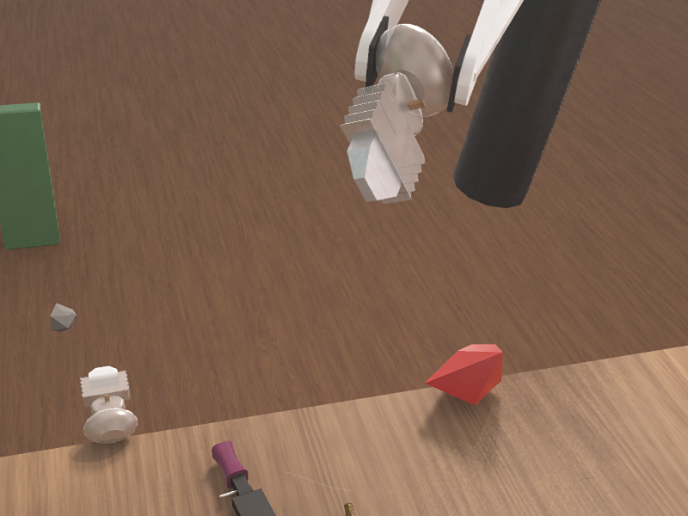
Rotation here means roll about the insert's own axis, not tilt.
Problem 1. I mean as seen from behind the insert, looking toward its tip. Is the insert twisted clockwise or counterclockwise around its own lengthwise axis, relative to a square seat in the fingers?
clockwise
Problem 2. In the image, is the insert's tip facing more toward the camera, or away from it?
toward
